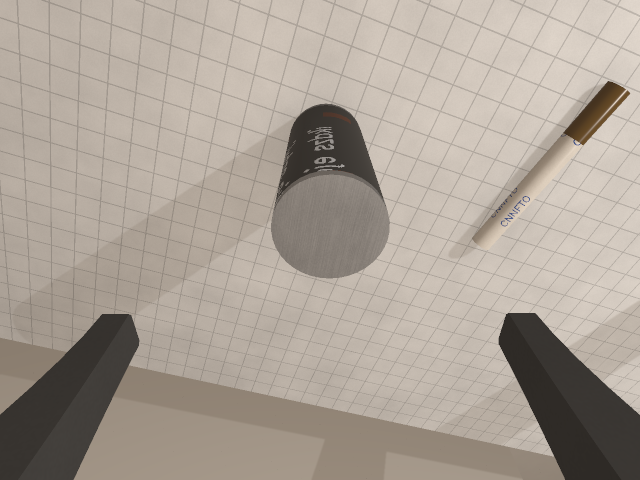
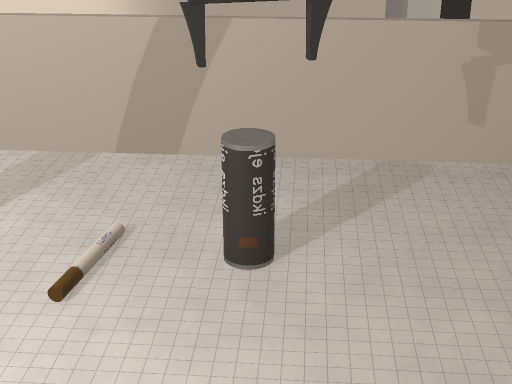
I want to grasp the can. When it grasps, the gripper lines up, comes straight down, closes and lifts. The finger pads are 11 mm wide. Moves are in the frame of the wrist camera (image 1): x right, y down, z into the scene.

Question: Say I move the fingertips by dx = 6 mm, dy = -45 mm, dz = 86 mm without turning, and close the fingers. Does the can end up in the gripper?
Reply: Yes

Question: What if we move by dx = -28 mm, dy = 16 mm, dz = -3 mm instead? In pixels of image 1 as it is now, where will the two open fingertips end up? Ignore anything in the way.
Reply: (19, 393) and (398, 392)

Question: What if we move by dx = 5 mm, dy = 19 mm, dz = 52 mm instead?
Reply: (210, 347) and (455, 346)

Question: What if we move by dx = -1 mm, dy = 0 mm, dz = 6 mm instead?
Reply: (140, 323) and (488, 322)

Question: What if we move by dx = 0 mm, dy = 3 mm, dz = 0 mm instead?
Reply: (135, 337) and (502, 336)

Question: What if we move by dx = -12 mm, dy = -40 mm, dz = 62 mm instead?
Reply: (175, 200) and (405, 200)

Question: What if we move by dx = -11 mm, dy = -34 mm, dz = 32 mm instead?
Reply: (148, 208) and (428, 207)
